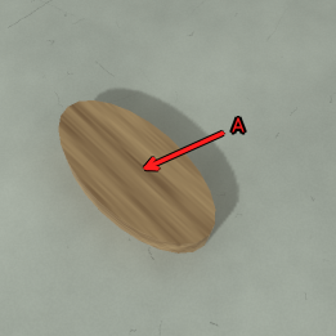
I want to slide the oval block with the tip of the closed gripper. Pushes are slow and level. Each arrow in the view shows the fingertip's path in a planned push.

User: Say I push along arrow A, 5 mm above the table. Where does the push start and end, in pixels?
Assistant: From (222, 133) to (146, 167)

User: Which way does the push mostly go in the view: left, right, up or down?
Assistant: left

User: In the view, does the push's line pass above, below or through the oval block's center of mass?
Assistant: Through it

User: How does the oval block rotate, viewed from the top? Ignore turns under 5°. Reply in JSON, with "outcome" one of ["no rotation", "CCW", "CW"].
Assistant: {"outcome": "no rotation"}
